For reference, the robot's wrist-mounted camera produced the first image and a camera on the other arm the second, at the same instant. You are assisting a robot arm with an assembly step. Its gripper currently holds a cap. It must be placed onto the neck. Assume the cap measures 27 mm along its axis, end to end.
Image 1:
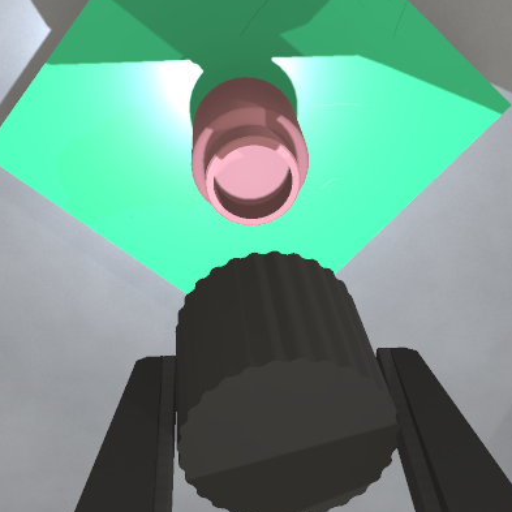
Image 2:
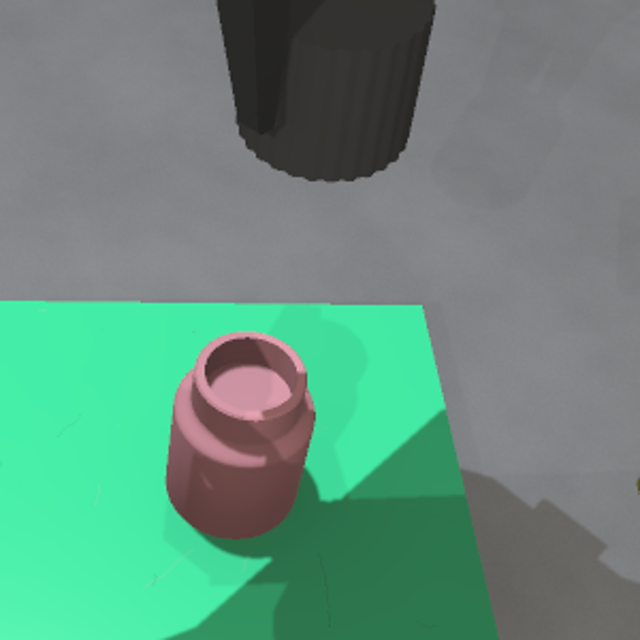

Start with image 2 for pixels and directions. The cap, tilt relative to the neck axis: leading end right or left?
Right
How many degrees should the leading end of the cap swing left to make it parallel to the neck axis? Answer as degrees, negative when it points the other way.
3
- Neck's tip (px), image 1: (252, 183)
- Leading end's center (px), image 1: (266, 329)
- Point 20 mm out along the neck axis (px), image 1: (257, 216)
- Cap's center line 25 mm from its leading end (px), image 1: (287, 437)
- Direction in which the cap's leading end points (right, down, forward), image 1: [-0.07, -0.53, 0.85]
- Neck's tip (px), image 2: (251, 373)
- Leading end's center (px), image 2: (322, 123)
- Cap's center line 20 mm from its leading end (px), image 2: (336, 27)
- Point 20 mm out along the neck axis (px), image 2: (262, 313)
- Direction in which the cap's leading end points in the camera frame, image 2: [-0.07, 0.64, 0.77]
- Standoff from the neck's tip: 0.0723 m
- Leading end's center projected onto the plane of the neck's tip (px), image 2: (270, 379)
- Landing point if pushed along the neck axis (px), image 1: (245, 168)
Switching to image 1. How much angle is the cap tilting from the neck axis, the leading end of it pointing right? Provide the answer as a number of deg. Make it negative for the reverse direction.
-2
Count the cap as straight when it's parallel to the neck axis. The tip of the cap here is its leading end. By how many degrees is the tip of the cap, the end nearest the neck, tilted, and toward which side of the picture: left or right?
2° to the left
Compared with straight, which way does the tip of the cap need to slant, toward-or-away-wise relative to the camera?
Away from the camera
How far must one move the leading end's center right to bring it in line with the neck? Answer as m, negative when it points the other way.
0.0015
